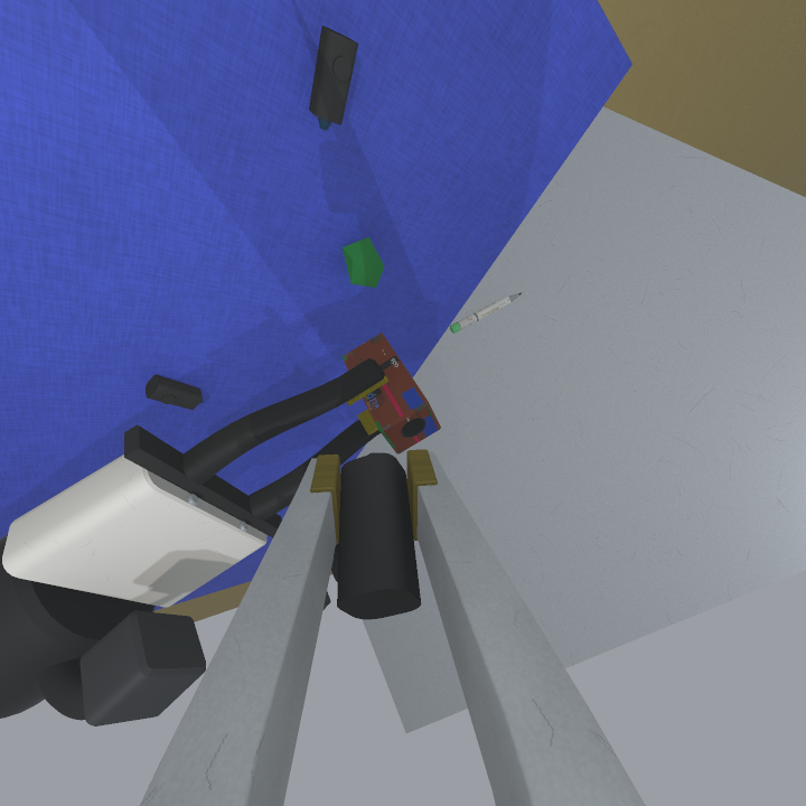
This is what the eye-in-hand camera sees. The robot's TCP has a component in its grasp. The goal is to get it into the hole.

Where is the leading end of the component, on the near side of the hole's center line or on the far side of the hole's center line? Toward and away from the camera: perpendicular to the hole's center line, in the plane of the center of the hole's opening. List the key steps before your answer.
Tip at [373, 456], hole at [413, 428]
Gap along the axis ≈ 8.4 mm
Pushed straight in, it lands at [366, 441]
Its miss has a component of 10.7 px to the near side
Scale that way ≈ 1.41 px/mm
Offset = 10.7 / 1.41 = 7.6 mm
So: near side

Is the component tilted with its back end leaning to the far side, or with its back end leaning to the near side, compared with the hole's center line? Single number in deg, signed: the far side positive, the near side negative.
-7

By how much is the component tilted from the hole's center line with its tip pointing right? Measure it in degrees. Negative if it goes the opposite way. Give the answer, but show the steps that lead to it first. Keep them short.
Tip at [373, 456]
50 mm back along its center line: [379, 588]
If it were straight, that would be at [429, 577]
The difference has a component of 48.3 px left
At about 3.3 px/mm, that's 48.3 / 3.3 = 14.6 mm
Its back end leans asin(14.6 / 50) = 17° that way, so its tip points right
So: +17

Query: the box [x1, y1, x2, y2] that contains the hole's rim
[401, 418, 425, 437]

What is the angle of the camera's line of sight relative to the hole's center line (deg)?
55

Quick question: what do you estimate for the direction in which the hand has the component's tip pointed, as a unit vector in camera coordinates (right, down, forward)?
[-0.09, -0.70, 0.71]
